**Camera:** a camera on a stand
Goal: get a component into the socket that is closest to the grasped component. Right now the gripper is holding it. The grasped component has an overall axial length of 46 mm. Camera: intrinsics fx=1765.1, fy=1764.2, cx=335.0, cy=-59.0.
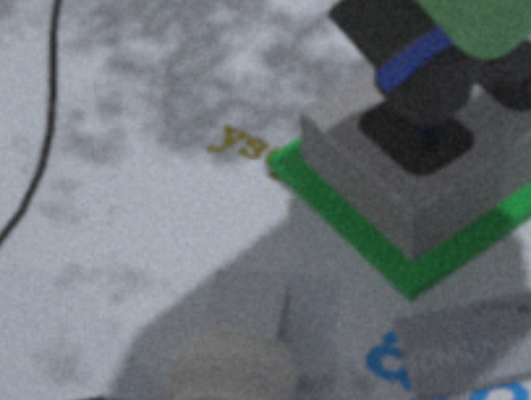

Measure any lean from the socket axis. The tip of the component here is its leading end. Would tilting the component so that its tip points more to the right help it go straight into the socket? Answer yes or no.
yes

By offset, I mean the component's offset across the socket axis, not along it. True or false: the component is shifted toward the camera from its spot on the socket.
False

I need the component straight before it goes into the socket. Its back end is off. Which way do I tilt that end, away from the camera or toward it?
Away from the camera.
